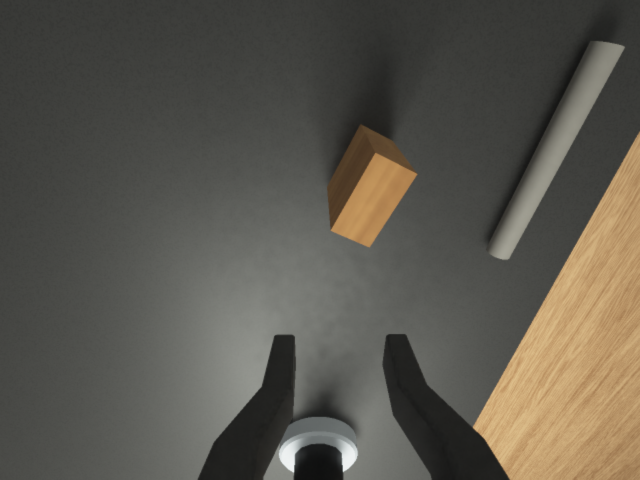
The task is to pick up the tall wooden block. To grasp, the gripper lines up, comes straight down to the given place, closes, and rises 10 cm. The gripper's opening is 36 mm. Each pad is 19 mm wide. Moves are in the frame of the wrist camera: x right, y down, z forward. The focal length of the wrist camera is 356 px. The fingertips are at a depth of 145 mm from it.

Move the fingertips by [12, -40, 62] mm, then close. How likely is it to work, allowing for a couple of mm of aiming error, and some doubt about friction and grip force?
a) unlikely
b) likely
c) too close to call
a

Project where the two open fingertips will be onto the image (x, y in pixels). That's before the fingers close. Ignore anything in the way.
[323, 249] and [385, 249]

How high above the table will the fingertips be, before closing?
73 mm
